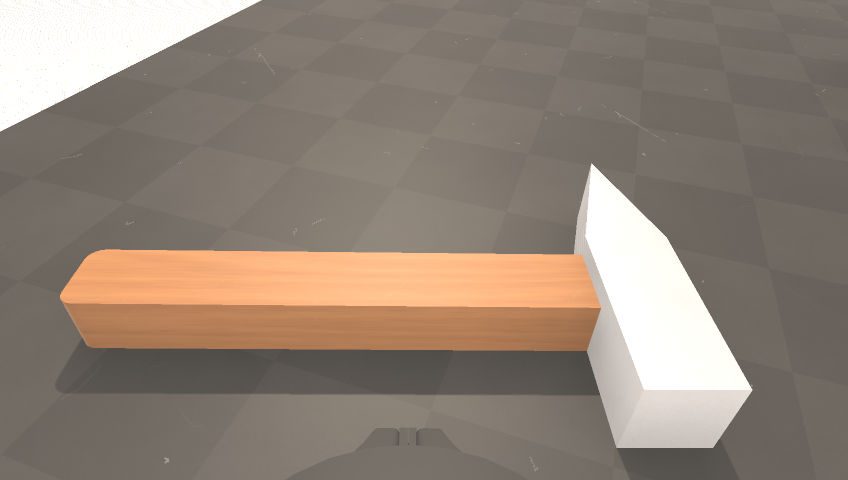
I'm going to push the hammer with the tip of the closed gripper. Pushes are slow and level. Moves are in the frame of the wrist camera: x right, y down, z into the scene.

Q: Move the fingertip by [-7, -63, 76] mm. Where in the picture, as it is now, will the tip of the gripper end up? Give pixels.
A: [396, 202]

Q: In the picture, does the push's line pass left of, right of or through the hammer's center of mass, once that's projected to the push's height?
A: Left of it

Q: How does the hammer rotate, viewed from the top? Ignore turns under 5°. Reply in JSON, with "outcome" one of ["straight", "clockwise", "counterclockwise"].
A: {"outcome": "clockwise"}
